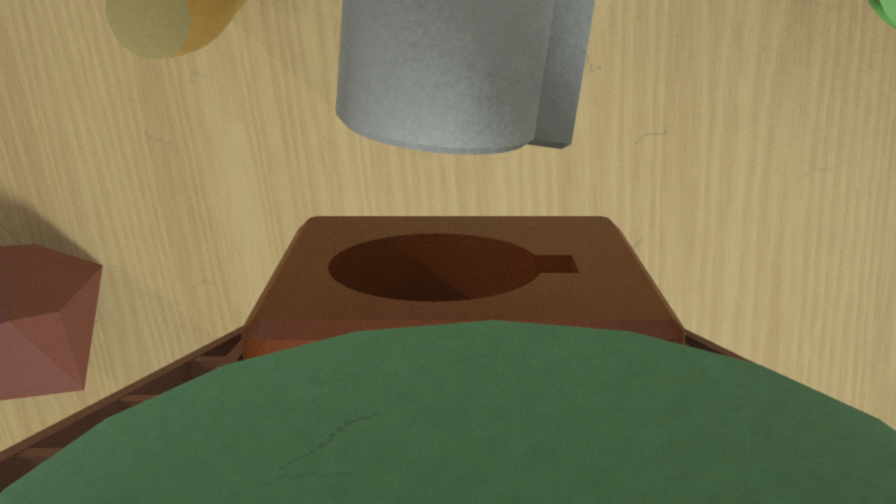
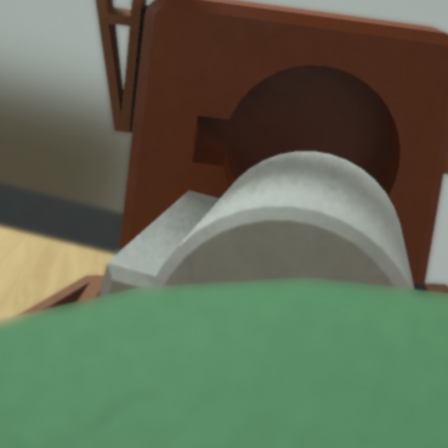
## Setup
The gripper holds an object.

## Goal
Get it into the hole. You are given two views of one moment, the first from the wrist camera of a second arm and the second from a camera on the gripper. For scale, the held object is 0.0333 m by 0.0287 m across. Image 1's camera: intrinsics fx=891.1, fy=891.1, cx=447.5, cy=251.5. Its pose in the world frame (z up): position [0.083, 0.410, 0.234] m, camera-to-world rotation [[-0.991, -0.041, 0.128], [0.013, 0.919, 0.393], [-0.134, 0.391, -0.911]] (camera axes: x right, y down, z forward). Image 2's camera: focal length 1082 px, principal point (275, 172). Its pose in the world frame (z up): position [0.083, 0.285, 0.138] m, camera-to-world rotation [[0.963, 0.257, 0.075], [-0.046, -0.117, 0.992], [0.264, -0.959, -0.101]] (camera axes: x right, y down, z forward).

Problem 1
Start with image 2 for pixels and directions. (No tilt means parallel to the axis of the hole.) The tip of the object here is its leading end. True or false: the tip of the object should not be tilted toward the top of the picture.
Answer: False

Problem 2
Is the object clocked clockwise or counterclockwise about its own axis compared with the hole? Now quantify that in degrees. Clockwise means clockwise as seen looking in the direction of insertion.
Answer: 7° clockwise

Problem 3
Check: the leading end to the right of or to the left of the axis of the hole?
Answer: left

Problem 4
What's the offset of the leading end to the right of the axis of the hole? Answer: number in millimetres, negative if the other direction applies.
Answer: -1.6

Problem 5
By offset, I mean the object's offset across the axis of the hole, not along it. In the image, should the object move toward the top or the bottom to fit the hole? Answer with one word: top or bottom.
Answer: top

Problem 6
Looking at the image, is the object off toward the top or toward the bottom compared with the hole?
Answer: It's off toward the bottom of the image.

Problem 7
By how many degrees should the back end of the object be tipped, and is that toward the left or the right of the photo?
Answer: 6°, toward the right.

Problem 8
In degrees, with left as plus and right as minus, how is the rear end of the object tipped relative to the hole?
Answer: +6°
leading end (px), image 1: (436, 127)
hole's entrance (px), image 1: (435, 263)
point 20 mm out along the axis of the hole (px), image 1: (434, 116)
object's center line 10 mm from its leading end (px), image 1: (444, 57)
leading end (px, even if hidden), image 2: (306, 246)
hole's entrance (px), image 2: (311, 154)
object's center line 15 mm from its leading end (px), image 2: (300, 266)
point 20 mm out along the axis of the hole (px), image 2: (318, 180)
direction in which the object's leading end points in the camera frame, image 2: [0.08, -0.12, 0.99]
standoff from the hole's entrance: 16.7 mm
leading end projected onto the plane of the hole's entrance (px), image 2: (301, 218)
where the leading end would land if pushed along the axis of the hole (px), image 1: (437, 240)

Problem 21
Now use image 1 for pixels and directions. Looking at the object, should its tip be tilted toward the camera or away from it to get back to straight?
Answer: toward

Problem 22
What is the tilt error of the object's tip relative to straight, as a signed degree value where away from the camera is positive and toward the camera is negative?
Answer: +4°
